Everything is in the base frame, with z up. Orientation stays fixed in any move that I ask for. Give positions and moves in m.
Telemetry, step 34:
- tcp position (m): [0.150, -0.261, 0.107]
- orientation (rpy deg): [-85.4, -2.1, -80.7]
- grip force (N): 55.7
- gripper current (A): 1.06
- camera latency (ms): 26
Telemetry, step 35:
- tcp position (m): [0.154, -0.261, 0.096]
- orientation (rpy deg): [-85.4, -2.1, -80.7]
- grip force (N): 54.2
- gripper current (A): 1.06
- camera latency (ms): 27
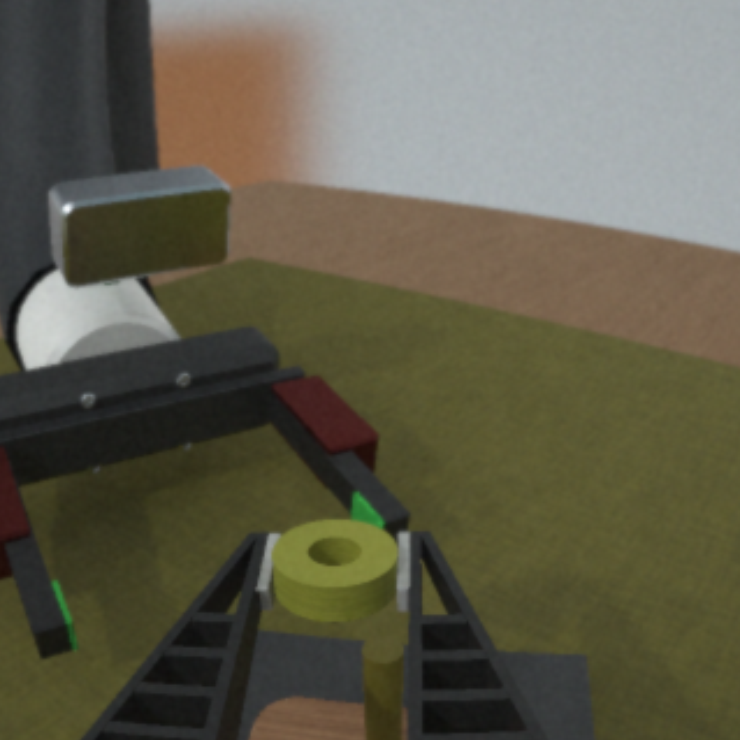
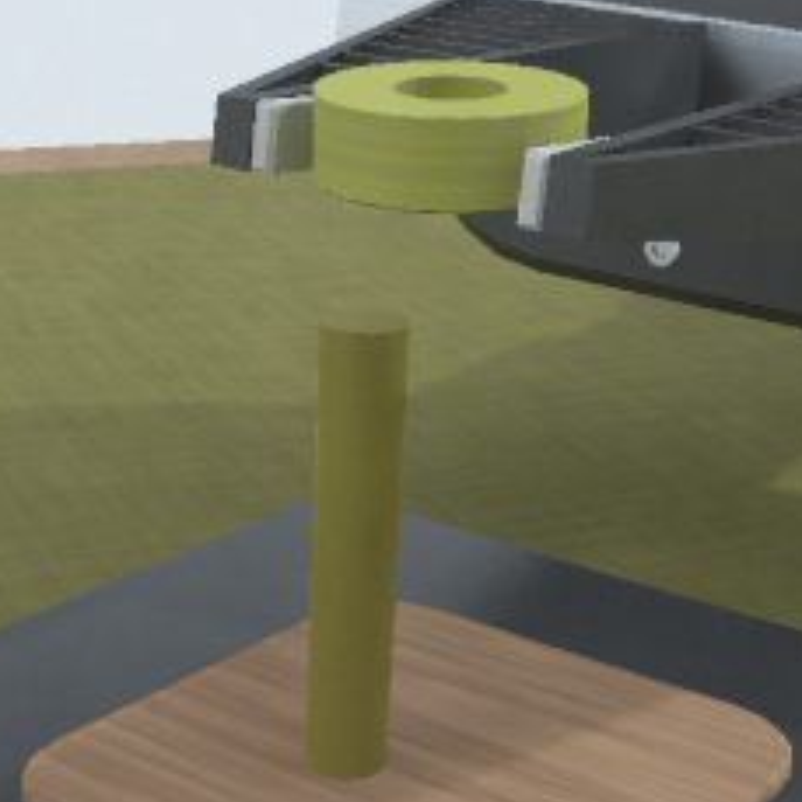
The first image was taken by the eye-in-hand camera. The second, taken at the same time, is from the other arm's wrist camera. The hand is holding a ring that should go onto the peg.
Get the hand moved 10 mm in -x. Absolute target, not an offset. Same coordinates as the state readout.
[0.144, -0.261, 0.096]
